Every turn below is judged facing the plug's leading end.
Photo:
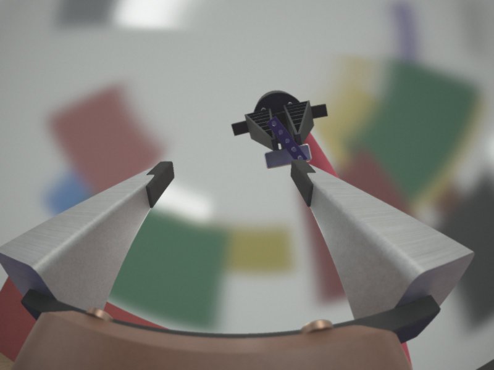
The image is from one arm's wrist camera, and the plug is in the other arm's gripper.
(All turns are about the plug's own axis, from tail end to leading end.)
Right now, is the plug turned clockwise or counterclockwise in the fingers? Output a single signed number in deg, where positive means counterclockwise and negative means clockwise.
24.9
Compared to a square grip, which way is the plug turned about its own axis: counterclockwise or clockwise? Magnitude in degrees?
Counterclockwise, 24.9°
